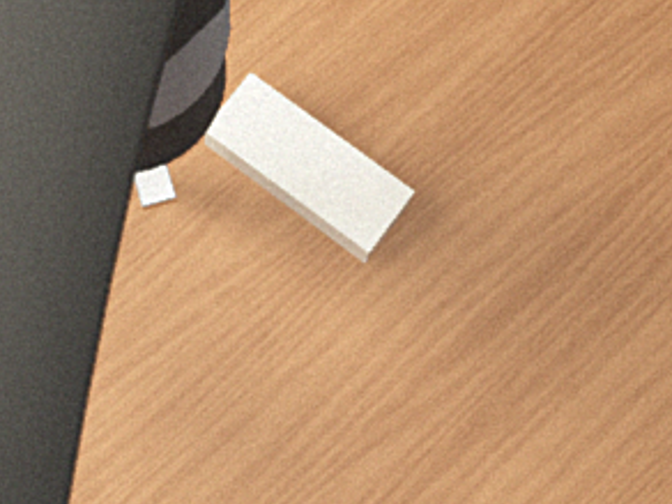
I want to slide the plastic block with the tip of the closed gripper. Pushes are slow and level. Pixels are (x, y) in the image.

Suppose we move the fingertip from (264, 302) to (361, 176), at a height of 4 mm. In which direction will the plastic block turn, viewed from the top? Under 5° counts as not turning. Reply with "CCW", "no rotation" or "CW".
CCW
